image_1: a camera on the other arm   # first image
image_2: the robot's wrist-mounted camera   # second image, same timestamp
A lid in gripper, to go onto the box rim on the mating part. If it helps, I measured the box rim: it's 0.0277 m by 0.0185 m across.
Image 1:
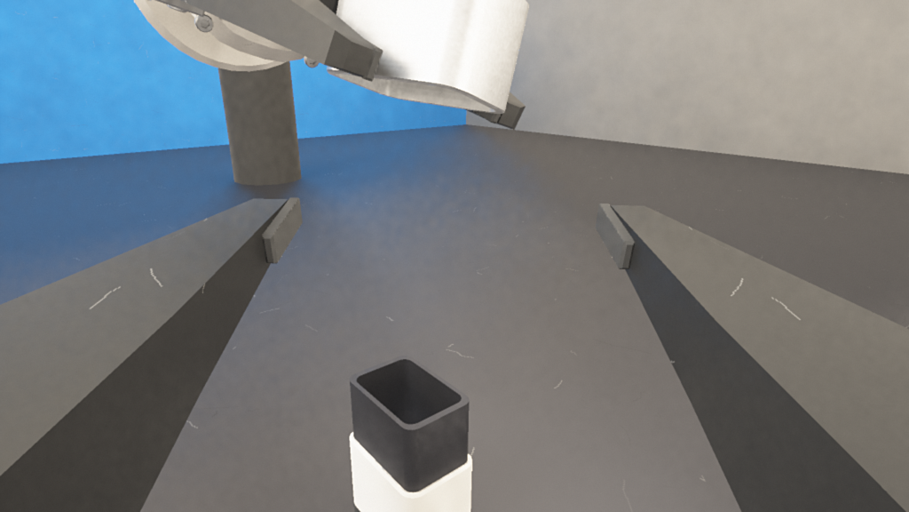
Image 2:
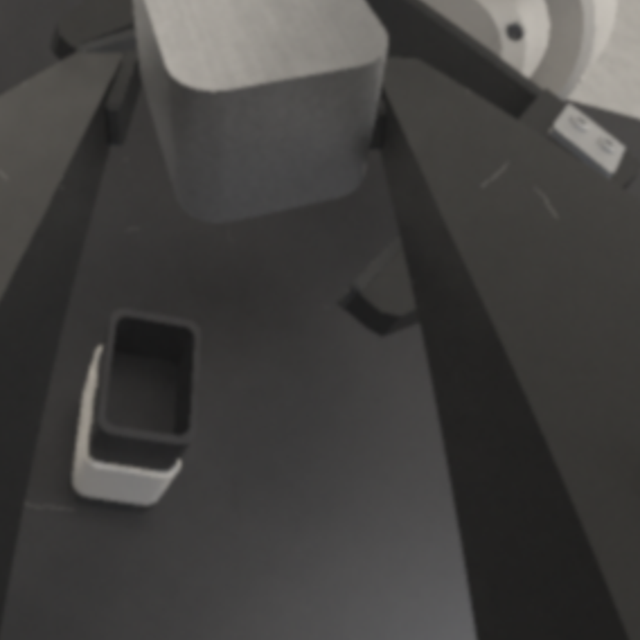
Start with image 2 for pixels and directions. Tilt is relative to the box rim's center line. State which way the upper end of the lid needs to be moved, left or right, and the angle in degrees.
Right, 15 degrees
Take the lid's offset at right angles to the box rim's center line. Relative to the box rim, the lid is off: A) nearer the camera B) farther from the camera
B
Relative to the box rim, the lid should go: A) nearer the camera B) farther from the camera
A
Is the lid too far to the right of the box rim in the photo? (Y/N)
N
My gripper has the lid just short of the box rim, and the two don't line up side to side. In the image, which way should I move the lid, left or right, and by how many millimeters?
Right, 3 mm
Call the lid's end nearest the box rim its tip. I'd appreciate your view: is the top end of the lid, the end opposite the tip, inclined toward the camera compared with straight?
Yes
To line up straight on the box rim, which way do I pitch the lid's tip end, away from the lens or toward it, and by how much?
Toward the lens, 5°
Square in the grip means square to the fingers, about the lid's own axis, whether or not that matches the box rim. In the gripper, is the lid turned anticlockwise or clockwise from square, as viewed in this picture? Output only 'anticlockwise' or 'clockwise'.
anticlockwise
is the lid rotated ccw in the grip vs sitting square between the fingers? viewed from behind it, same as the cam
yes
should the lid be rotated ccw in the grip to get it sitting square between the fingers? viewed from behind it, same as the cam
no
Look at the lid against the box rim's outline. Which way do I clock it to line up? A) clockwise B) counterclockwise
A
